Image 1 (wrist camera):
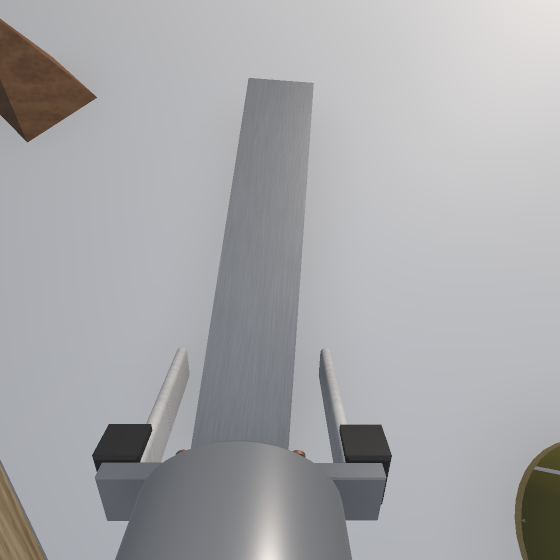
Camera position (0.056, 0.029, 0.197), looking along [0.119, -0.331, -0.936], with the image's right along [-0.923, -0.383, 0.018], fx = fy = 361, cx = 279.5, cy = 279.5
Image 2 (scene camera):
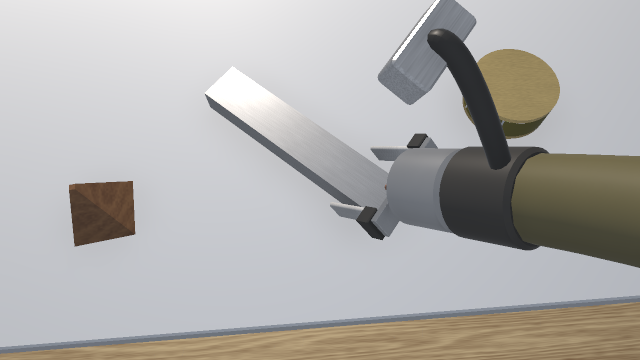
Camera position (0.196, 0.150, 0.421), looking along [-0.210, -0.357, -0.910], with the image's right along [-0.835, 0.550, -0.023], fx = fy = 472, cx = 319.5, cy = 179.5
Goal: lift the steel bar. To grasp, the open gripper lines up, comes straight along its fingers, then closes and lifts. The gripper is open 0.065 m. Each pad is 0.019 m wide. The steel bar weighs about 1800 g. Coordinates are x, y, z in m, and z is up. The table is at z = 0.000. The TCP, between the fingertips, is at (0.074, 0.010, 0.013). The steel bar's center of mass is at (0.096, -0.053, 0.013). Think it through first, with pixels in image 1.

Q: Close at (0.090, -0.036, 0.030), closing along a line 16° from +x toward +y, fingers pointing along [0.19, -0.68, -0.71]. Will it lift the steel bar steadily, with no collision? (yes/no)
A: Open fingertips: (198, 251) and (326, 266)
Their height above the table: 0.030 m
Way in: clear.
The fingers overlap it by 0.003 m from their tips.
They meet a corner or a slope.
That's too steep for friction to hold.
Answer: no
